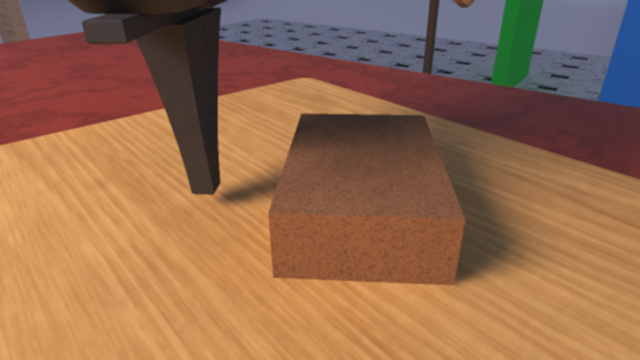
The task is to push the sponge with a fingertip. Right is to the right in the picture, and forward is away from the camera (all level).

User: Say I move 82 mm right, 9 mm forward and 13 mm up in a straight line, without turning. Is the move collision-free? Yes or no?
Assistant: No
